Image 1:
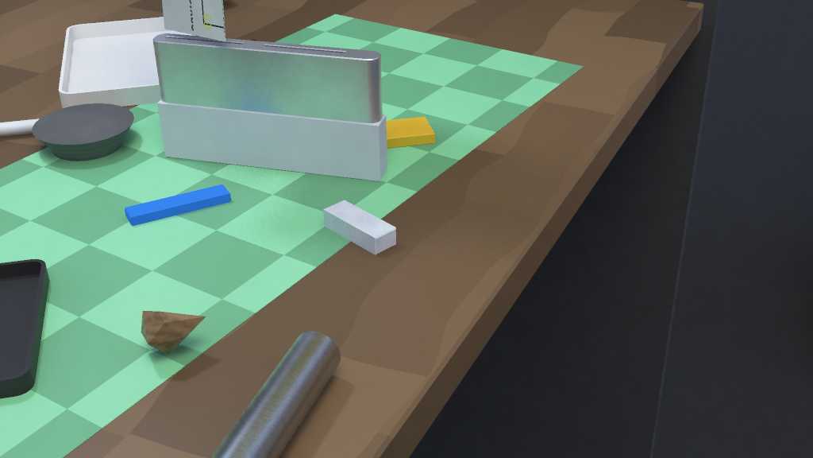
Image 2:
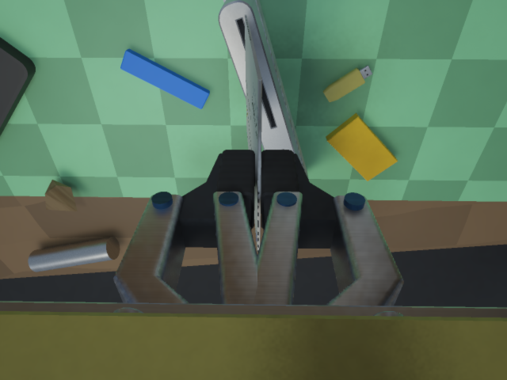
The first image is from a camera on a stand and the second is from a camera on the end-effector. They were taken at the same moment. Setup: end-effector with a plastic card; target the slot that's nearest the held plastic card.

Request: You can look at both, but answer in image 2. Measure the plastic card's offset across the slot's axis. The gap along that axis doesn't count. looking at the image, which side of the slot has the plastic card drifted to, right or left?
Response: left
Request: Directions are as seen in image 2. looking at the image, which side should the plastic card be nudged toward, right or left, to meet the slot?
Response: right
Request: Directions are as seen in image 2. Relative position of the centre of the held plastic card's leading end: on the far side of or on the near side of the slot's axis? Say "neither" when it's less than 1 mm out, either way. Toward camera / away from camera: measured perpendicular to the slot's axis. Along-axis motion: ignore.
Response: near side
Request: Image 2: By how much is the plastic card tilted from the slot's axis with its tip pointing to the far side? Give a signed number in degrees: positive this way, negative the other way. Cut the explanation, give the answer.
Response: +1
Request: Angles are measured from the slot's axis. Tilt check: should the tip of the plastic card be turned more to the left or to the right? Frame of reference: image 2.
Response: right
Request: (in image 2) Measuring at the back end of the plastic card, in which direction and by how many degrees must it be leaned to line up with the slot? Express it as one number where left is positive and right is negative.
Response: +4°
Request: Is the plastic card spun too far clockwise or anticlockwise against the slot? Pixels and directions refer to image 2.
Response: clockwise
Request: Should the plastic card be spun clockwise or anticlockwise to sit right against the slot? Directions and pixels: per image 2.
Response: anticlockwise
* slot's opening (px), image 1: (203, 39)
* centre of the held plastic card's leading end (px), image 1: (194, 35)
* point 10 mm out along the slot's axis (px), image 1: (202, 25)
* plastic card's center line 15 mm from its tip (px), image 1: (192, 12)
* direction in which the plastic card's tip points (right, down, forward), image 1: [-0.01, 0.90, 0.45]
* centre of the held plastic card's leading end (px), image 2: (246, 77)
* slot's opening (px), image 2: (258, 78)
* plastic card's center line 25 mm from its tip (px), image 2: (248, 96)
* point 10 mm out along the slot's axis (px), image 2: (258, 86)
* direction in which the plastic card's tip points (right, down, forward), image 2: [-0.05, -0.58, 0.81]
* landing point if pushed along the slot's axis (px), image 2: (246, 74)
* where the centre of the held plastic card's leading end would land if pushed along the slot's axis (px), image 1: (195, 41)
